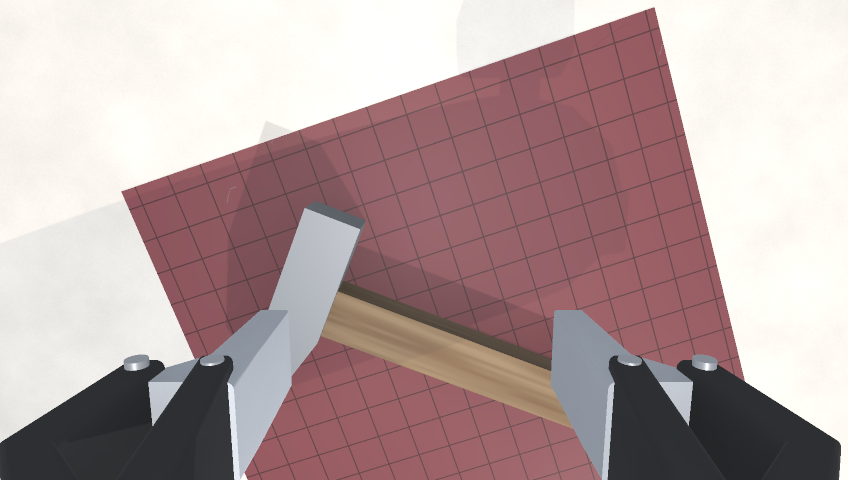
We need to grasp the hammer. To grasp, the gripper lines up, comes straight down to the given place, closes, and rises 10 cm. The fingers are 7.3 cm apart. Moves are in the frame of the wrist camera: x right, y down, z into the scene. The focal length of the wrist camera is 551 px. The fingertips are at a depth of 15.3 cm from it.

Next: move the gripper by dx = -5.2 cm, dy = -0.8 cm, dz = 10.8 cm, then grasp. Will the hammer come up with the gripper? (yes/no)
no

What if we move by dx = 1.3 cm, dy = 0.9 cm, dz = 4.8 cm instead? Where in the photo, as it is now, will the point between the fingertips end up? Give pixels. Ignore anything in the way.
[458, 348]

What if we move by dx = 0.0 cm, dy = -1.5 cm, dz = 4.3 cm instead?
[421, 284]

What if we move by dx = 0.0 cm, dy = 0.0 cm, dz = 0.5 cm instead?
[421, 345]

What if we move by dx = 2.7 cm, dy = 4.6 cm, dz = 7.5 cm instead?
[486, 423]

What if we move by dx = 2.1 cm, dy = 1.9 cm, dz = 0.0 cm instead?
[495, 415]

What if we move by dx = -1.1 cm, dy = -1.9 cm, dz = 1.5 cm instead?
[384, 277]

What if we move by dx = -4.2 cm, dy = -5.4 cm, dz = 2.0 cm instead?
[288, 163]

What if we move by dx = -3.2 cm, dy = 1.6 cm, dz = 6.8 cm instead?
[341, 355]
